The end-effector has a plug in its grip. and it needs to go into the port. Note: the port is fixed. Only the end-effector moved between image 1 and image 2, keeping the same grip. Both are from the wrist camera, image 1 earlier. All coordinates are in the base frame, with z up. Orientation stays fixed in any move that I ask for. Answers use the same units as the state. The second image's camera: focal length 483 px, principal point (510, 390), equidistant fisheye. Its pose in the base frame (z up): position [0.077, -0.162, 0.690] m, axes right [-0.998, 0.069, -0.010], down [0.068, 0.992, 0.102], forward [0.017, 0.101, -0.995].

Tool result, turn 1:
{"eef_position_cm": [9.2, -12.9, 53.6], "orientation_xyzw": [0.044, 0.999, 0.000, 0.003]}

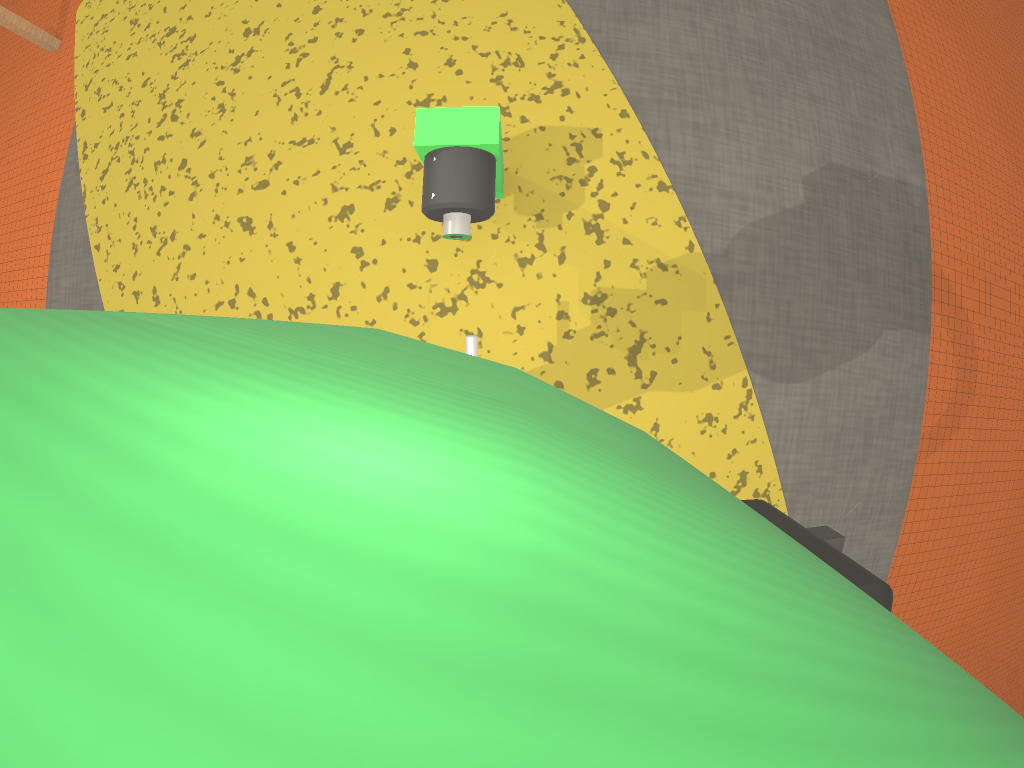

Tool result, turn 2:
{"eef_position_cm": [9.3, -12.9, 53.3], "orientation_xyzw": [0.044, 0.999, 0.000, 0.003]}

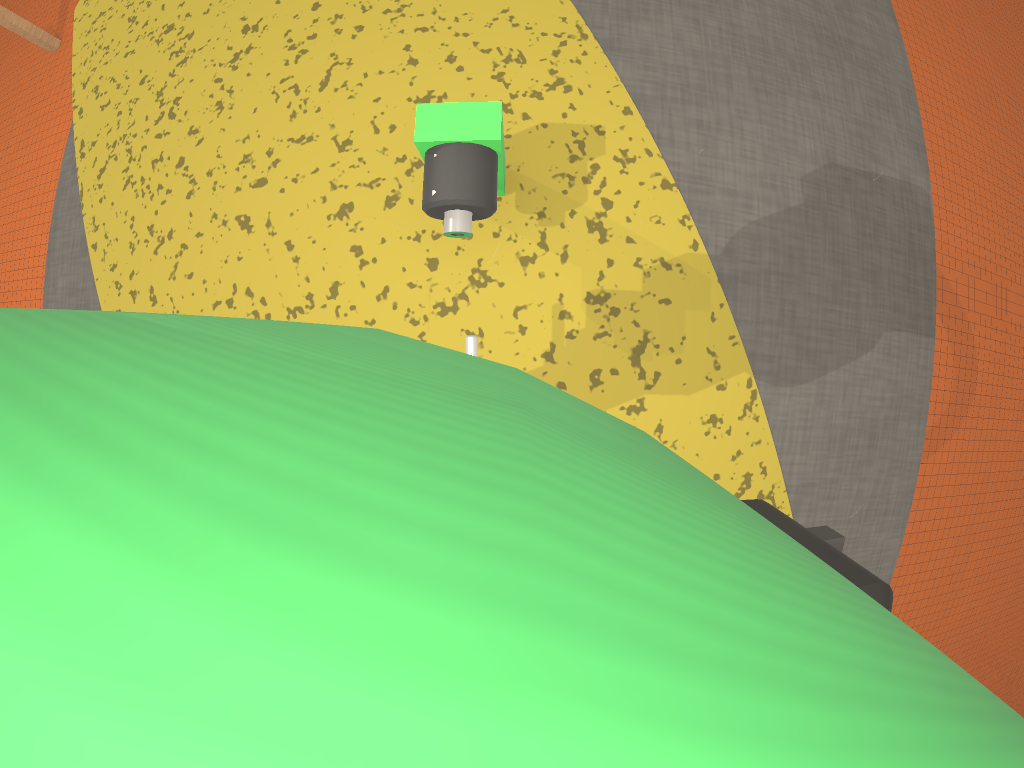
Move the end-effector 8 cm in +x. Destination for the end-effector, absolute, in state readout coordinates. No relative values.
[17.3, -12.9, 53.3]

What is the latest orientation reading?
[0.044, 0.999, 0.000, 0.003]
